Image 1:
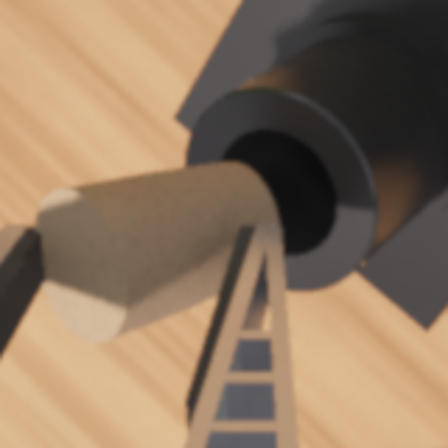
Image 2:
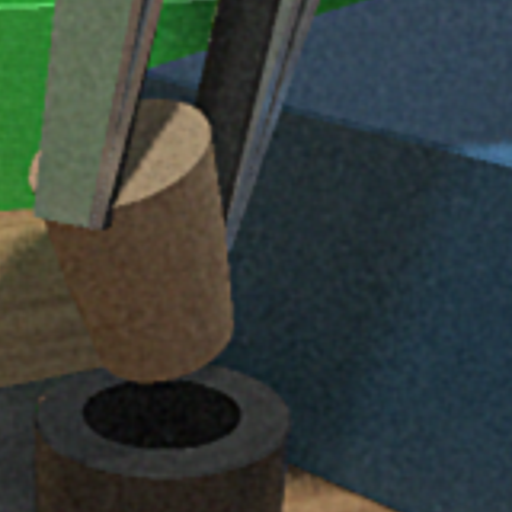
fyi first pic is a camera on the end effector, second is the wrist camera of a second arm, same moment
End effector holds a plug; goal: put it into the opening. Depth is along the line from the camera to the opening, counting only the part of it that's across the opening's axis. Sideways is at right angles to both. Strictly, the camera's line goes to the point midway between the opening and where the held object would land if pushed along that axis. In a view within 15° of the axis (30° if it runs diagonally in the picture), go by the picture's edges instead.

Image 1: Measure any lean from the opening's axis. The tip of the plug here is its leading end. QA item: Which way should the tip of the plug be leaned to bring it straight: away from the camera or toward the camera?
The tip should be leaned 12° away from the camera.
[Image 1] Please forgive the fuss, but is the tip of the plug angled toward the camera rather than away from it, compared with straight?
Yes
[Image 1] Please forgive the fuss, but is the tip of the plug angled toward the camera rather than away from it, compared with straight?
Yes
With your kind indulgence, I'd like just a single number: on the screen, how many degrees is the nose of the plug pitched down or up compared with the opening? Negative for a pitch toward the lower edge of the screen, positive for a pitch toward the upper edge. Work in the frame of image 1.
-16°
